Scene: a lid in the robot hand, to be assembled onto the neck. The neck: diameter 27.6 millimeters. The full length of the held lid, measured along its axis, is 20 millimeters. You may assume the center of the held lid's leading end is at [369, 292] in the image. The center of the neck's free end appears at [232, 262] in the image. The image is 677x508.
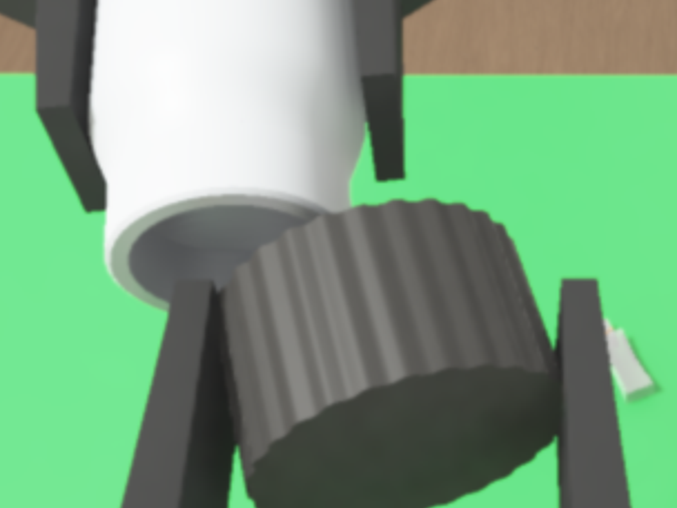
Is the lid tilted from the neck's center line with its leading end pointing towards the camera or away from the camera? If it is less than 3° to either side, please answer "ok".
ok
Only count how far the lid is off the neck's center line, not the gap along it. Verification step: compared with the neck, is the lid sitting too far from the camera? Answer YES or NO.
YES
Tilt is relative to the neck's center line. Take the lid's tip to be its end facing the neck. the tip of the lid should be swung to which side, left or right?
right
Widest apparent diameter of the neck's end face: 240 px
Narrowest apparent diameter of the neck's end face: 127 px
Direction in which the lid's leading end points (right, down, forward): [-0.29, -0.78, 0.55]
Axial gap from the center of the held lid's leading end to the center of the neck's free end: 3.2 mm
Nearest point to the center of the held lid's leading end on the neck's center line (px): [232, 286]
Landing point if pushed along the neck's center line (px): [367, 269]
